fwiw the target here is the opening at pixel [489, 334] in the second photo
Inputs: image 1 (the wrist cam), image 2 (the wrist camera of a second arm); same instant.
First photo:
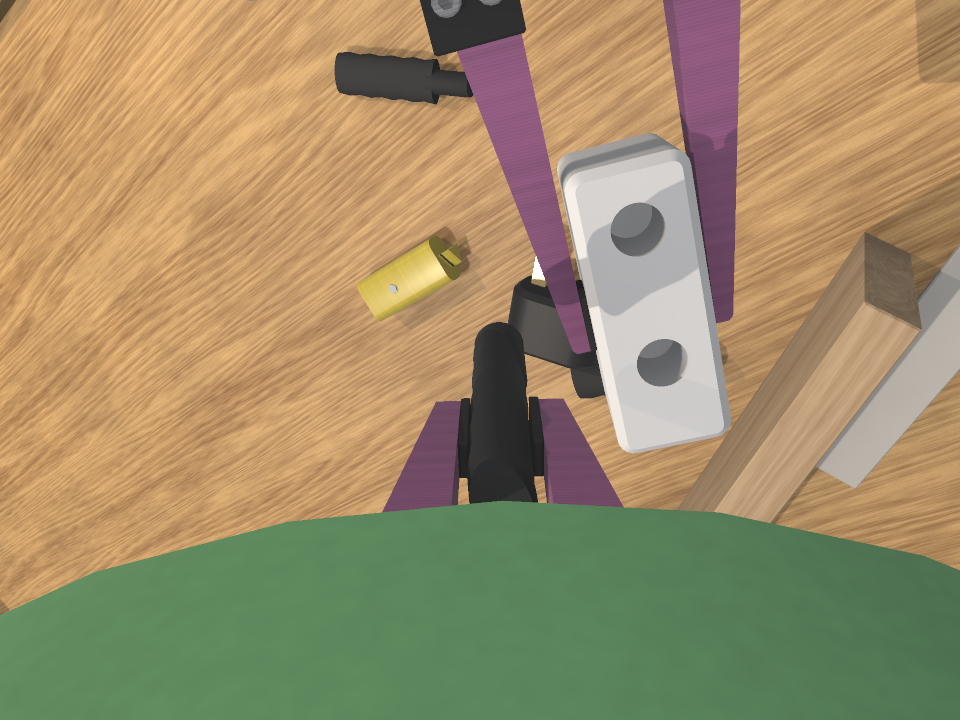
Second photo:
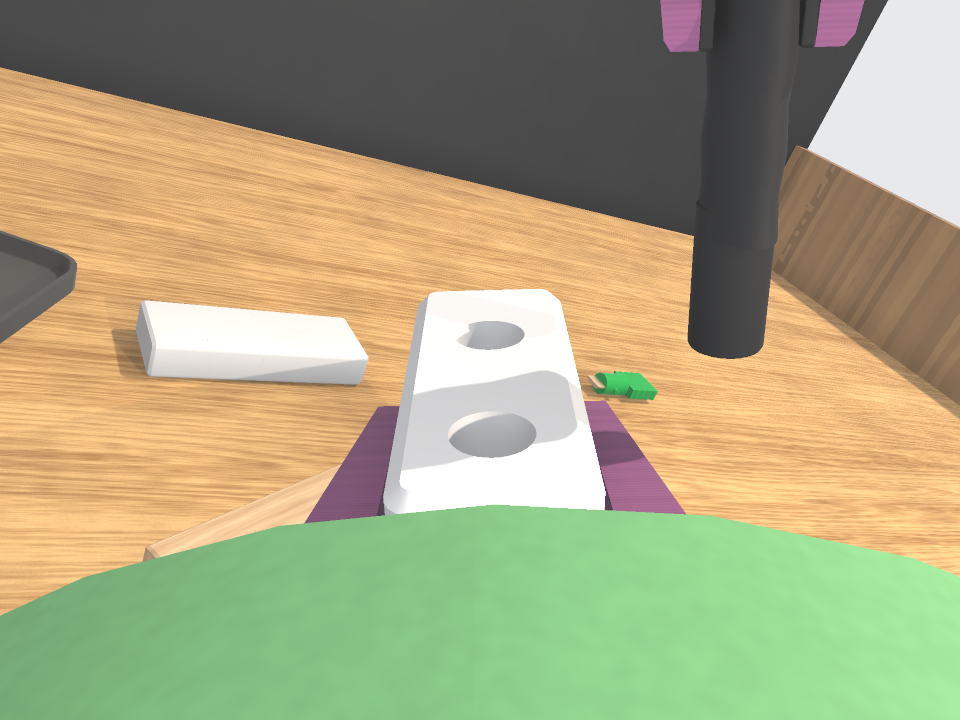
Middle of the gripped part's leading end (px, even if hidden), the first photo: (498, 344)
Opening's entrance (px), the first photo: (662, 363)
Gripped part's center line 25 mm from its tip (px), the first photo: (500, 396)
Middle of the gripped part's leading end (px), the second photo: (724, 343)
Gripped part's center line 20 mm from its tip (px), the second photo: (737, 193)
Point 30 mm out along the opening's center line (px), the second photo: (484, 128)
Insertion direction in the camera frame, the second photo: [0.03, 0.90, 0.44]
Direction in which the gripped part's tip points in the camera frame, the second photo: [0.05, 0.90, 0.44]
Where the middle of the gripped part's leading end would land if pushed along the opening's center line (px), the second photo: (721, 368)
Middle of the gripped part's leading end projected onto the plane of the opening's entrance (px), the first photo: (499, 337)
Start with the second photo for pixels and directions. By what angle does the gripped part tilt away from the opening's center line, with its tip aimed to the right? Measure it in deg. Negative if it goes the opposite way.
1
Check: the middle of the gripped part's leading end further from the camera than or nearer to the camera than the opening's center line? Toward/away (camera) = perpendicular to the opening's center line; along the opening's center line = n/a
Nearer
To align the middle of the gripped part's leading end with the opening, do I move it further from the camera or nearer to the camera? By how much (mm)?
8 mm further
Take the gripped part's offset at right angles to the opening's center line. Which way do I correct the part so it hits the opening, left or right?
left
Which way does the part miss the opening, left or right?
right
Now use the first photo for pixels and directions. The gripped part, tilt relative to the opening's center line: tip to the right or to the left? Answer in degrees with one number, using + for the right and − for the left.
-1
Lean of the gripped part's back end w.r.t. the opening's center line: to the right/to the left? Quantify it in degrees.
1° right
